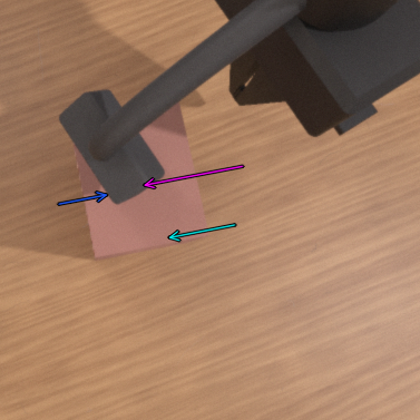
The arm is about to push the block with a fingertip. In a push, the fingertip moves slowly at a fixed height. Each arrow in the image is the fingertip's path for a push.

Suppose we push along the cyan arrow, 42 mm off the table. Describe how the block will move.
It slides, and turns clockwise by about 20° (seen from above).
